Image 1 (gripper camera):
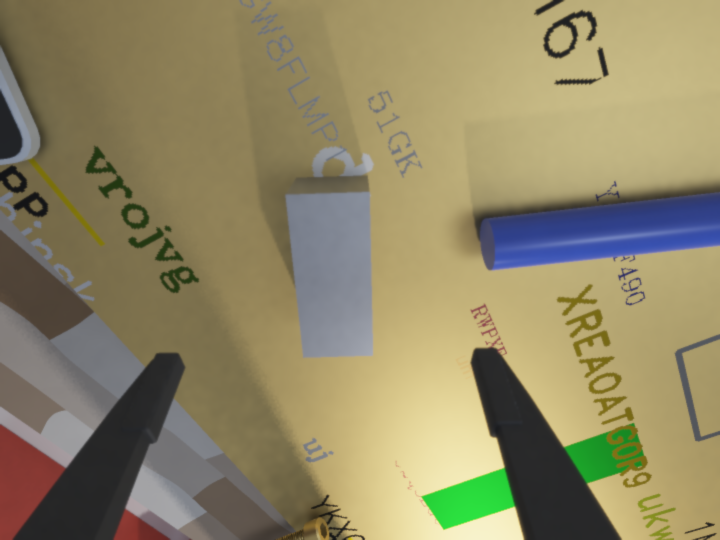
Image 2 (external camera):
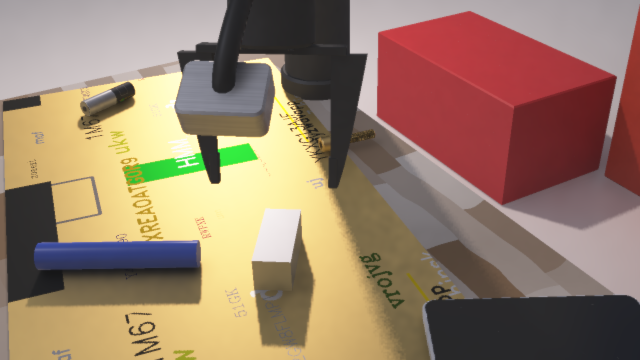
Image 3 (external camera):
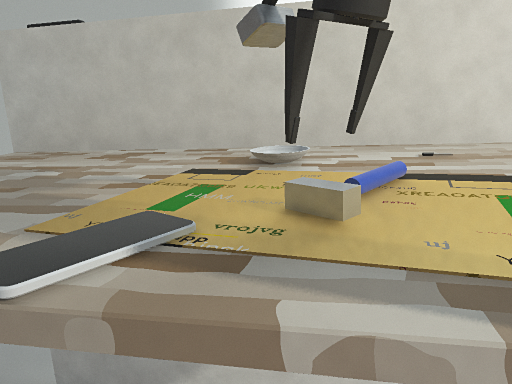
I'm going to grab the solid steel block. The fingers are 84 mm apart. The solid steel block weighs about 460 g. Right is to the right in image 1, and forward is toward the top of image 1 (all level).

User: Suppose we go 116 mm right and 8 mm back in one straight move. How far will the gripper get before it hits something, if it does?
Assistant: All the way
